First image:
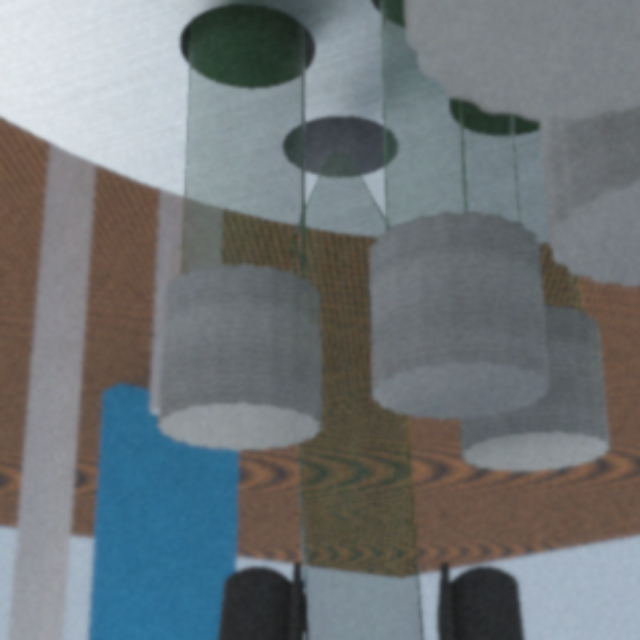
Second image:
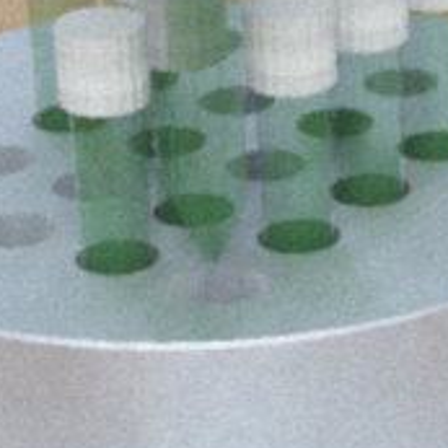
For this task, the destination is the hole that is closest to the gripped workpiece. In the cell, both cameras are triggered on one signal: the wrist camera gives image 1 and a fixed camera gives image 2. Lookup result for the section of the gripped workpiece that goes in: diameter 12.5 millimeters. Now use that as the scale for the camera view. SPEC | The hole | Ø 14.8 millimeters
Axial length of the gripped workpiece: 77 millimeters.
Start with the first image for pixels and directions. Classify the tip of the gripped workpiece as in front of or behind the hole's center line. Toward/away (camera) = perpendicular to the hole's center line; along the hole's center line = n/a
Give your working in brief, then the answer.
The first image: tip at (338, 159), hole at (340, 148)
The second image: tip at (212, 259), hole at (223, 285)
Let g be the gap along the axis, d the offset away from the first image's camera, and s the offset to the right in the first image
s ≈ -0.3 mm
In the first image it looks 1.4 mm out along the axis: 0.85 g + 0.52 d = 1.4
In the second image it looks 4.4 mm out along the axis: 0.9 g - 0.38 d + 0.19 s = 4.4
Solving: g = 3.6 mm, d = -3.2 mm
So: in front
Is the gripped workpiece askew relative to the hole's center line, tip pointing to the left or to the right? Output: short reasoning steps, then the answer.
Tip at (338, 159)
50 mm back along its center line: (360, 562)
If it were straight, that would be at (342, 564)
The difference has a component of 18.0 px to the right
At about 9.22 px/mm, that's 18.0 / 9.22 = 2.0 mm
Its rear end leans asin(2.0 / 50) = 2° that way, so its tip points to the left
So: left
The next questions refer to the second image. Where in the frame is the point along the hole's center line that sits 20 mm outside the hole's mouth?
(217, 177)
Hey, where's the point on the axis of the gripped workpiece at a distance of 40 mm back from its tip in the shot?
(205, 35)
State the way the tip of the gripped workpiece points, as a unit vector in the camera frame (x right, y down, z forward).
[0.00, 0.89, 0.46]
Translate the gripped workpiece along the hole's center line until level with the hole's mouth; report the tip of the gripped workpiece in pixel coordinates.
(213, 278)
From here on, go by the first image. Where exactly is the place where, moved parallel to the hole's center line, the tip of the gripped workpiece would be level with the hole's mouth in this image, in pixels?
(338, 134)
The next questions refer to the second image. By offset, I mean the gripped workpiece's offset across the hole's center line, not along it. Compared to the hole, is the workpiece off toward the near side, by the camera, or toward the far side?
Toward the far side, 2.8 mm.
